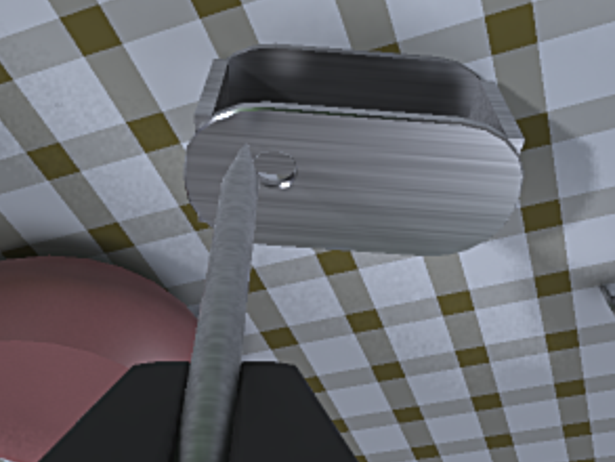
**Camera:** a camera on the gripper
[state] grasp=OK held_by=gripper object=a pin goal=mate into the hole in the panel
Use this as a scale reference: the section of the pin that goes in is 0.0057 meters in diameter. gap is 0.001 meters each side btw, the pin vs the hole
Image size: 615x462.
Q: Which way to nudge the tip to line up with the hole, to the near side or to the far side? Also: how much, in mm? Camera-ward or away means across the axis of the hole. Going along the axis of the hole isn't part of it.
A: far side, 5.9 mm
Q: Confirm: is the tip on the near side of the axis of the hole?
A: yes
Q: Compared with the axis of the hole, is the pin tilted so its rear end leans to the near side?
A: no
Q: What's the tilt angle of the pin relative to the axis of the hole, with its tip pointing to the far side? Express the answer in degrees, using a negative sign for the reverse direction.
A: -6.0
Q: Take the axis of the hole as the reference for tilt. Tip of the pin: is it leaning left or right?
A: Left.
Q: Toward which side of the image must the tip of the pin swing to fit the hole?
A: Right
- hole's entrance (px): (273, 170)
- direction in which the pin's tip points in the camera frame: [0.00, -0.63, 0.77]
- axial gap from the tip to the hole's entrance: 2.0 mm
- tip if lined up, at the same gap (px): (273, 177)
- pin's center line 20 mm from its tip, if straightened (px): (228, 234)
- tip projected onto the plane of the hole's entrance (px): (247, 138)
